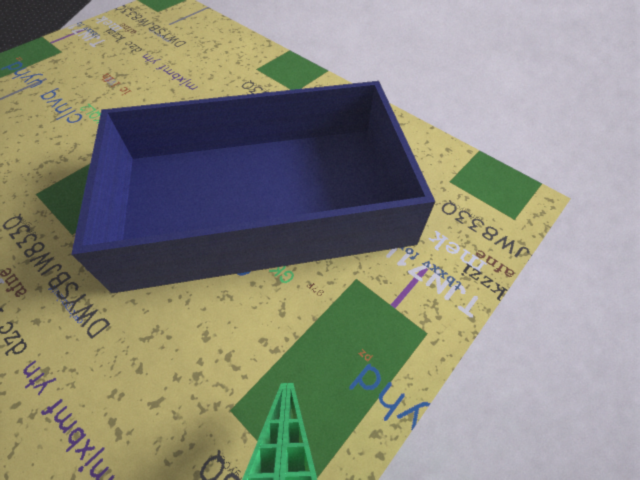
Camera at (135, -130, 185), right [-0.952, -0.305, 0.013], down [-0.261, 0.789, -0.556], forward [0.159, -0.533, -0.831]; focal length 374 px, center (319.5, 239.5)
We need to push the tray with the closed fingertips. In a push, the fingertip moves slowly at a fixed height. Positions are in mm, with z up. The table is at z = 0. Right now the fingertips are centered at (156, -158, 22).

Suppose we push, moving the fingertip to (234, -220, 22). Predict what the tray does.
It slides, and turns clockwise by about 10° (seen from above).

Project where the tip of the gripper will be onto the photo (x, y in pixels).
(190, 227)

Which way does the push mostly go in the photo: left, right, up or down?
up

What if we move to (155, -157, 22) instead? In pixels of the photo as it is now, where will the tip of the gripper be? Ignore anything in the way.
(287, 394)

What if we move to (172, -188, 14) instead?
(279, 322)

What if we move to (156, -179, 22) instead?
(304, 345)
